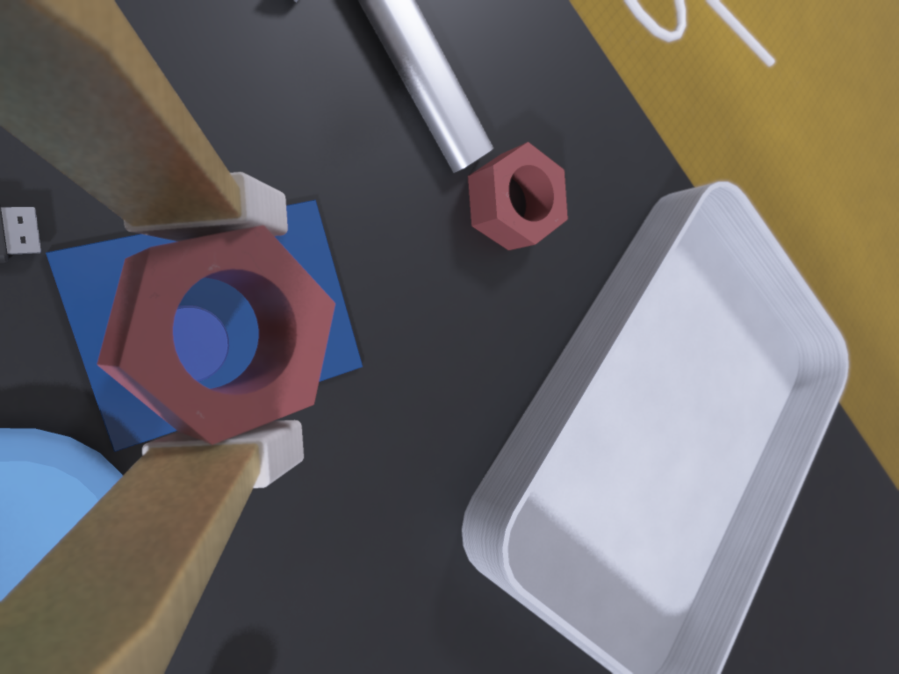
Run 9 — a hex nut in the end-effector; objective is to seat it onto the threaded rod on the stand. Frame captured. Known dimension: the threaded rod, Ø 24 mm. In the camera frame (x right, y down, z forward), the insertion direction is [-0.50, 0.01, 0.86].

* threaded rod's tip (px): [189, 344]
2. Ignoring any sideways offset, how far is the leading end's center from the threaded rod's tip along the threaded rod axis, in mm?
Unclear when looking along the axis: roughly 43 to 65 mm. A side view would help.
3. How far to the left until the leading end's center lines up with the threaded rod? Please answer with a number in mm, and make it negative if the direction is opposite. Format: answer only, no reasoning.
-5.0
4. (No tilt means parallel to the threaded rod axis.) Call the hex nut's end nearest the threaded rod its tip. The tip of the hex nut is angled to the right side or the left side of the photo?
It is angled to the left side.
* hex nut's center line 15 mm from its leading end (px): [228, 332]
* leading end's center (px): [204, 333]
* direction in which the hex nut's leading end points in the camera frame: [-0.62, 0.01, 0.78]
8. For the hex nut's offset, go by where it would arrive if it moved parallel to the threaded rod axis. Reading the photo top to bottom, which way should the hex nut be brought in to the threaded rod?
Toward the bottom
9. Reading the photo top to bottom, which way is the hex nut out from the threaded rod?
Toward the top
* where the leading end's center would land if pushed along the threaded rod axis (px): [171, 336]
